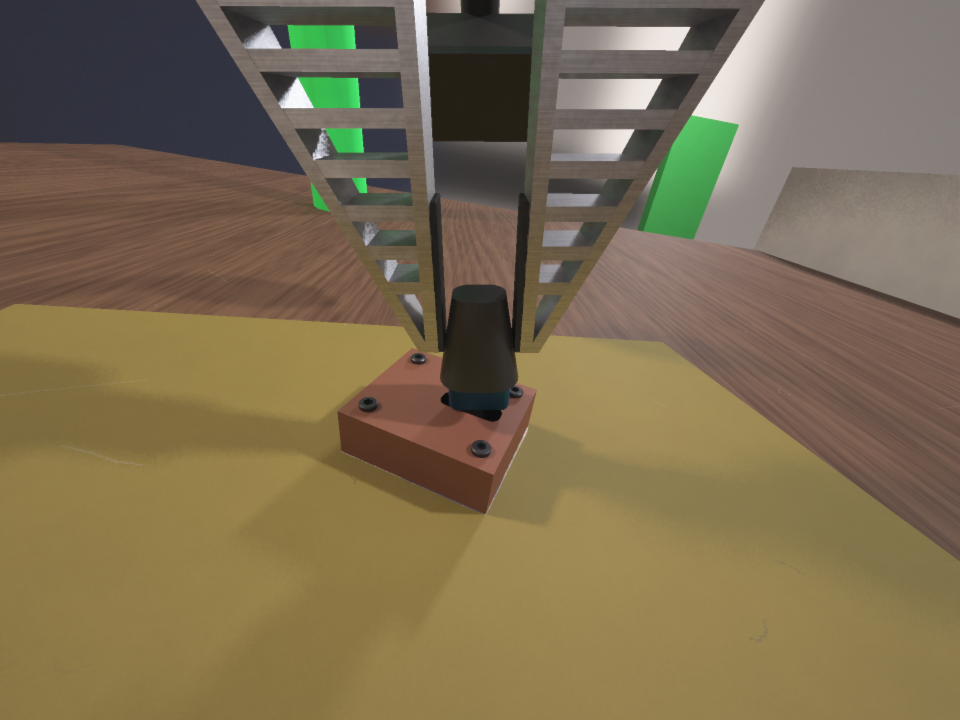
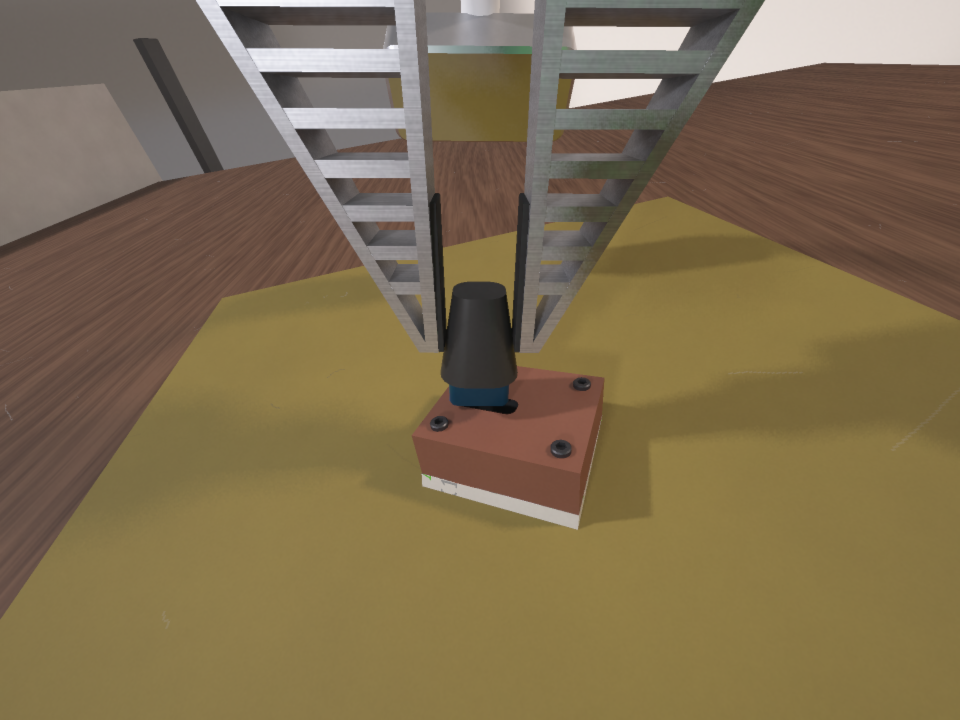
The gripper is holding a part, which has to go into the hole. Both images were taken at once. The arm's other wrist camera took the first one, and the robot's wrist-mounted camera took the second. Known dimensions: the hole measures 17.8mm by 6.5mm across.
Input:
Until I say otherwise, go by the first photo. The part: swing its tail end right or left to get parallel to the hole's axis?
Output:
right
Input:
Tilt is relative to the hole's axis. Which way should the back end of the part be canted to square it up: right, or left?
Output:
It should be canted right.
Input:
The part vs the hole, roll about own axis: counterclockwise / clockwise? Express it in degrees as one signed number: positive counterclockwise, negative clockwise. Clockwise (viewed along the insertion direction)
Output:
22.6
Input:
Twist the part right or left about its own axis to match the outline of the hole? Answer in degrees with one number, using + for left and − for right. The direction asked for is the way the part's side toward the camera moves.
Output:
22.6
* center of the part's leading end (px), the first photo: [479, 404]
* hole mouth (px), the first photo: [470, 406]
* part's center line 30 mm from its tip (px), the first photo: [479, 305]
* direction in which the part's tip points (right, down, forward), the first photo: [0.00, 0.84, 0.54]
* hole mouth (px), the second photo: [486, 402]
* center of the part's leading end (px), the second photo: [479, 400]
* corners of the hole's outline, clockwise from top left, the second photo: [463, 391], [520, 400], [513, 415], [453, 404]
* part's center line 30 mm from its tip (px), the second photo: [479, 301]
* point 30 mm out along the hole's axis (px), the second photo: [474, 305]
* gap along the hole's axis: 1.0 mm
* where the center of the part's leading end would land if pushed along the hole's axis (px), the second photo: [479, 403]
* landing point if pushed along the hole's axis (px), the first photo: [478, 407]
